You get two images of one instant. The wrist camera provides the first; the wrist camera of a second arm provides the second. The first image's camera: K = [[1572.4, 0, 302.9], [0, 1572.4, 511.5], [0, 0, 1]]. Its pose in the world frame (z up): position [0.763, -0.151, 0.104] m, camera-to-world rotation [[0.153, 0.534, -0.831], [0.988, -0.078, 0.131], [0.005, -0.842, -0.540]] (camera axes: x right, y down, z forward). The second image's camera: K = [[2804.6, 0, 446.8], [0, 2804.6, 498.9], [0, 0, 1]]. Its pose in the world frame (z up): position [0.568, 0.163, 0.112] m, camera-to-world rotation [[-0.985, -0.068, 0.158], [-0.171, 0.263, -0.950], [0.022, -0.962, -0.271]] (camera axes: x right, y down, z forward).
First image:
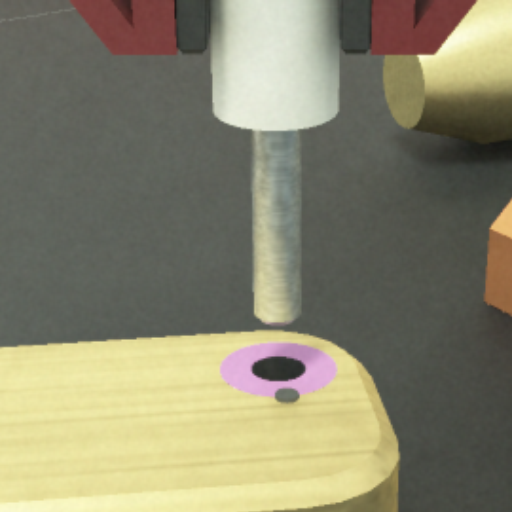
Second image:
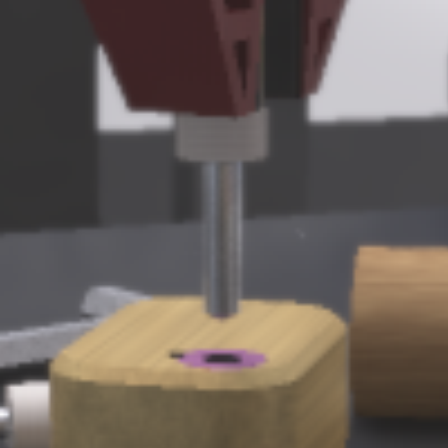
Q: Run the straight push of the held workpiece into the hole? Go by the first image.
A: Yes. It's lined up and straight, so guide it straight in.
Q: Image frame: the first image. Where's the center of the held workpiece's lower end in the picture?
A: (277, 318)
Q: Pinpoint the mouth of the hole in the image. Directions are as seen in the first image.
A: (278, 369)
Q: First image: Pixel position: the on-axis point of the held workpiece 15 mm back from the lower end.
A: (276, 146)
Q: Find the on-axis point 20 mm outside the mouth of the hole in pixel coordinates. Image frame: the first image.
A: (277, 143)
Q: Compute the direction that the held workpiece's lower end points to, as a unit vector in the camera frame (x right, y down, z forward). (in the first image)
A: [0.00, 0.84, 0.55]
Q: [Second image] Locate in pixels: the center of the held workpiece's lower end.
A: (222, 316)
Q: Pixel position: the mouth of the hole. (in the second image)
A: (222, 359)
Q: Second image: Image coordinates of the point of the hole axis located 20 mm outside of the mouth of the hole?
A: (222, 181)
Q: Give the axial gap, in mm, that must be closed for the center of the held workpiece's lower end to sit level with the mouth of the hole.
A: 4.8 mm
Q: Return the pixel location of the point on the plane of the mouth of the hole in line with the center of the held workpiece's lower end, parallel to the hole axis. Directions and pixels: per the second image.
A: (222, 359)
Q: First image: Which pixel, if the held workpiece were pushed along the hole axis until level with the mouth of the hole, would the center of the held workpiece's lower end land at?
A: (278, 369)
